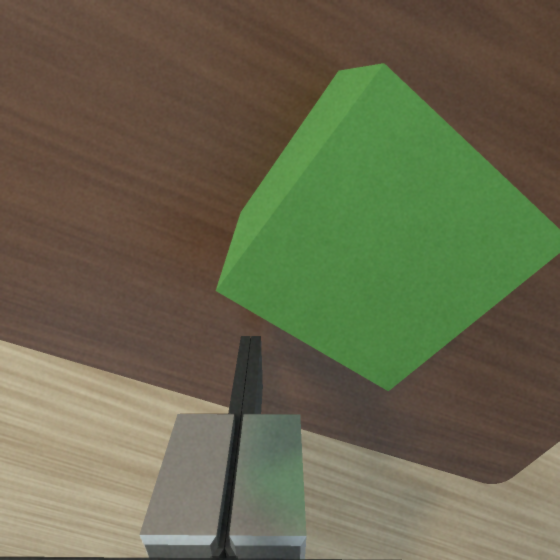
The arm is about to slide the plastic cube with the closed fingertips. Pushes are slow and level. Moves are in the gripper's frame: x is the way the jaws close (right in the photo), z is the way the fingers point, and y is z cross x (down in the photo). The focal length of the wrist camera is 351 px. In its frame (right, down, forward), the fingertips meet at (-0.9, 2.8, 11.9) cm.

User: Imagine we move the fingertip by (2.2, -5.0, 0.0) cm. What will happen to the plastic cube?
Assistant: It slides, and turns clockwise by about 20° (seen from above).

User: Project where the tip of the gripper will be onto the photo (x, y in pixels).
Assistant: (328, 221)

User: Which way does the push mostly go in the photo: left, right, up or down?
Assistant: up

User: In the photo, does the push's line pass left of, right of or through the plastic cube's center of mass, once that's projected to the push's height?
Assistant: Left of it
